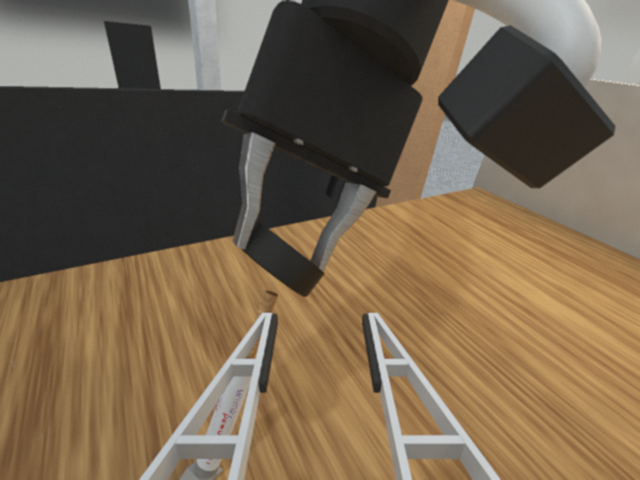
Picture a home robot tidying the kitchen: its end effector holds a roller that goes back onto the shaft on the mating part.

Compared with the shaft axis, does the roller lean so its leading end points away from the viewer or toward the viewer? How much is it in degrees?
Toward, 8 deg
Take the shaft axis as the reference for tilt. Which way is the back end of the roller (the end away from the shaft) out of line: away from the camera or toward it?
Away from the camera
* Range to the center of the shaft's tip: 18.0 cm
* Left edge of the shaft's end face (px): (265, 290)
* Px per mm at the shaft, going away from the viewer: 0.5
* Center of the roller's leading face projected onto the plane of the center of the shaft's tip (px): (266, 290)
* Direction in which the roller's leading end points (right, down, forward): [-0.61, 0.79, -0.10]
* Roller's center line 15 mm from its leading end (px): (289, 250)
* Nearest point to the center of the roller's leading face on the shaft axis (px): (278, 274)
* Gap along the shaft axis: 11.0 mm
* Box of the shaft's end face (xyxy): [265, 290, 278, 296]
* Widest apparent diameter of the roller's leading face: 85 px
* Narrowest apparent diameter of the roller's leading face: 6 px
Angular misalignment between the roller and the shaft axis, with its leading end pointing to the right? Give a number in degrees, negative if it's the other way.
-18
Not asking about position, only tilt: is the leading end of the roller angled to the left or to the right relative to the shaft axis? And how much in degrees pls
Left, 18 deg
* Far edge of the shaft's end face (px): (272, 291)
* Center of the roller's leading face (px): (273, 272)
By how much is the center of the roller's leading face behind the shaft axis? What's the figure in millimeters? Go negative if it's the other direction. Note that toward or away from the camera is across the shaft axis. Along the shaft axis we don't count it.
1.5
